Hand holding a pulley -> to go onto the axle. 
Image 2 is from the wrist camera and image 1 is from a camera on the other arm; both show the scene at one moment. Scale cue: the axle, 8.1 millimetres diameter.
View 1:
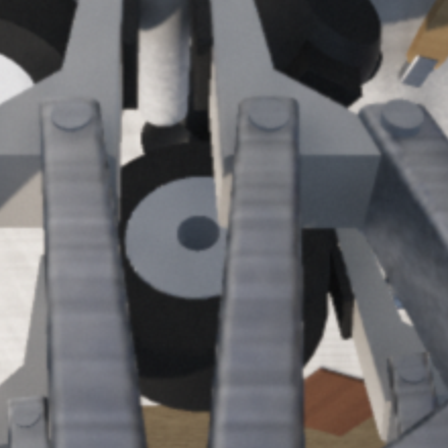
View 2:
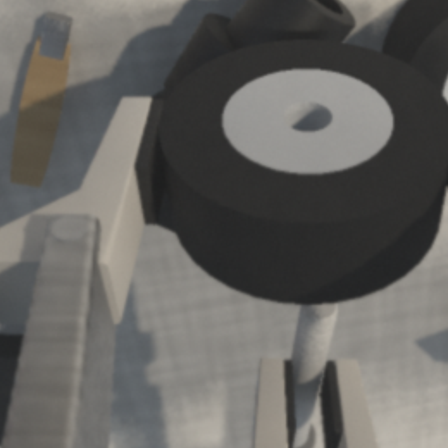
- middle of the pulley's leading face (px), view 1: [198, 232]
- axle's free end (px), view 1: [163, 111]
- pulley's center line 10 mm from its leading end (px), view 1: [202, 265]
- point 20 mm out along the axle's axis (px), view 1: [162, 190]
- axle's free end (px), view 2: [319, 305]
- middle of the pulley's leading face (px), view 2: [306, 199]
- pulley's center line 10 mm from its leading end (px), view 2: [306, 158]
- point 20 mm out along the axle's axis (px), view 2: [333, 240]
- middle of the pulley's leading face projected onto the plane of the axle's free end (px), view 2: [287, 306]
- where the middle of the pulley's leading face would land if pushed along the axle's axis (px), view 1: [204, 113]

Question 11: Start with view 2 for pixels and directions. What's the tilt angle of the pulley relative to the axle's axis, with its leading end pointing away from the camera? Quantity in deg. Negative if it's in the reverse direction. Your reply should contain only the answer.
1

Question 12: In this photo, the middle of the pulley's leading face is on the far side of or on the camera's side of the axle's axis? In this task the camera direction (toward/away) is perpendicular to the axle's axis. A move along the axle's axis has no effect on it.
camera's side

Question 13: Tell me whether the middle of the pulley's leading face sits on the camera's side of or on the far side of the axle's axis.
camera's side

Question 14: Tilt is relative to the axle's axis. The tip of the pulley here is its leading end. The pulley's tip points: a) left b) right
b

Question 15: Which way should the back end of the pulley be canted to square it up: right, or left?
It should be canted right.

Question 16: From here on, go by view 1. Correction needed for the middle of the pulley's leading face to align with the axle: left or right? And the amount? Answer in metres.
0.0070 m left
